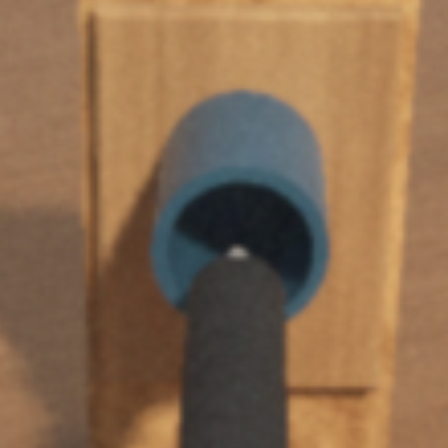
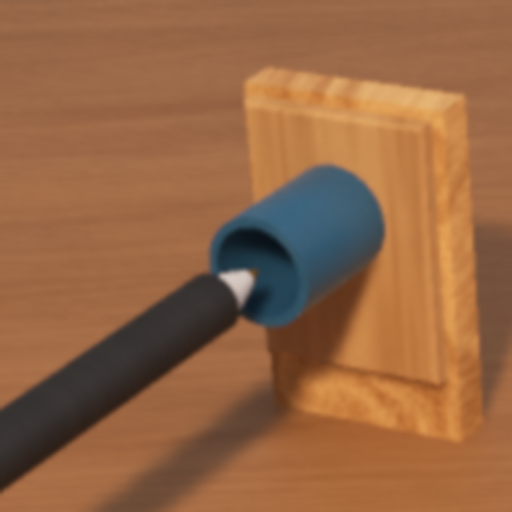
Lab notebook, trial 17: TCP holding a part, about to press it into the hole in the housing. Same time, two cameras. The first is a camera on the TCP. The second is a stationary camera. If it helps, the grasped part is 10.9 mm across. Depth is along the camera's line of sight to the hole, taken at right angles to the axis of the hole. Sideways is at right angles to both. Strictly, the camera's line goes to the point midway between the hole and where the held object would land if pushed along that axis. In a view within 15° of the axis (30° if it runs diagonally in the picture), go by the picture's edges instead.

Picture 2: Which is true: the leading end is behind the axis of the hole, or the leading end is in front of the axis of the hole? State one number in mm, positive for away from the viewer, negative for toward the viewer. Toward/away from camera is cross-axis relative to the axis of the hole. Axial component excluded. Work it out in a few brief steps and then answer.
Picture 2: leading end at (256,272), hole at (258,272)
Picture 1: leading end at (237,252), hole at (240,252)
Let g be the gap along the axis, d the offset away from picture 2's camera, and s the offset downward in picture 2
s ≈ -0.2 mm
In picture 2 it looks 0.3 mm out along the axis: 0.65 g + 0.76 d = 0.3
In picture 1 it looks -0.3 mm across the axis (right is positive): -0.8 d + 0.6 s = -0.3
Solving: g = 0.2 mm, d = 0.2 mm
Answer: 0.2
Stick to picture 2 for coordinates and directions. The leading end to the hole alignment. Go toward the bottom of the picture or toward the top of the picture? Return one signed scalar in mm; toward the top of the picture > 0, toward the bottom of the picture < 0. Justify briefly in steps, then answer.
Leading end at (256,272), hole at (258,272)
Gap along the axis ≈ 0.2 mm
Pushed straight in, it lands at (256,272)
Its miss has a component of 1.4 px toward the top of the picture
Scale that way ≈ 5.77 px/mm
Offset = 1.4 / 5.77 = 0.2 mm
Answer: -0.2
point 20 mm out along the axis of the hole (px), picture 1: (238,324)
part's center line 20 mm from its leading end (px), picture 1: (235,324)
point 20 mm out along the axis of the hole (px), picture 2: (195,316)
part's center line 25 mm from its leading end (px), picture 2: (176,327)
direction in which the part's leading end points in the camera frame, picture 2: [0.49, -0.46, 0.74]
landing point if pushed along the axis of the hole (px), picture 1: (237,252)
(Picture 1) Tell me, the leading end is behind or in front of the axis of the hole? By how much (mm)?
0.0 mm
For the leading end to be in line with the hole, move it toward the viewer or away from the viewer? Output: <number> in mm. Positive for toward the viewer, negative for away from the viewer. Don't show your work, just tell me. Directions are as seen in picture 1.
0.0
